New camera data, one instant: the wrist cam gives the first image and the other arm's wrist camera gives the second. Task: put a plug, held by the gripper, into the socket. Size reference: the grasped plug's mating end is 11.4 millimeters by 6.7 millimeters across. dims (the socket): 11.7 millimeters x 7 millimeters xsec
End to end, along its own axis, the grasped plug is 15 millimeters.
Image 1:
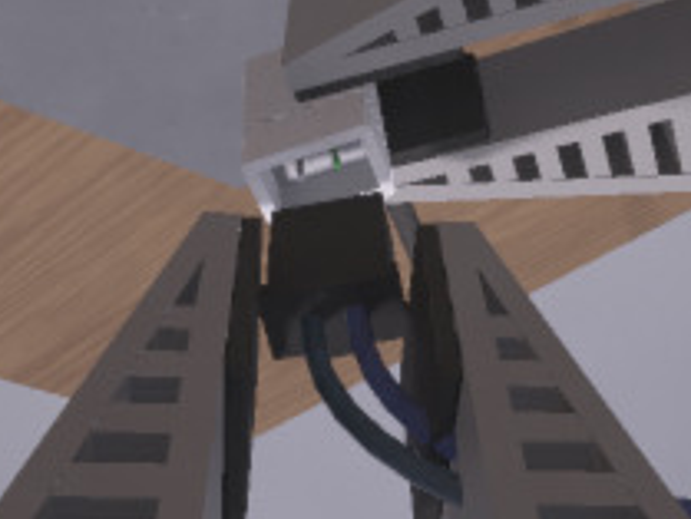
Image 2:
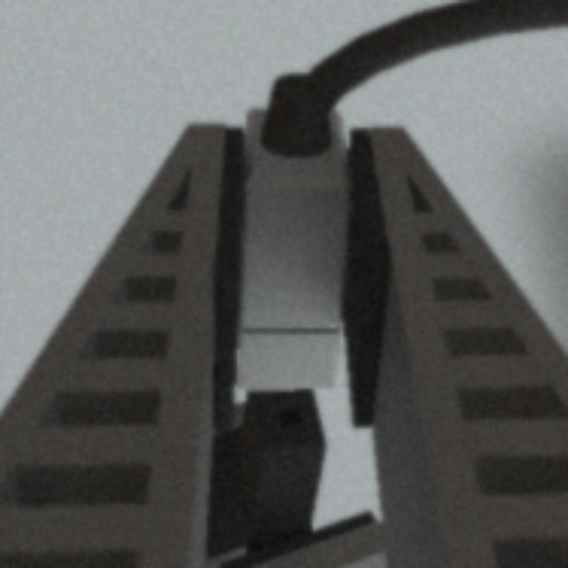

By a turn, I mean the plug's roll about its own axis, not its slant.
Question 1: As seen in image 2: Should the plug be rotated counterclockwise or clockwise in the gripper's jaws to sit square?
Counterclockwise
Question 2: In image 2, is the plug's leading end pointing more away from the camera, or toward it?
Toward
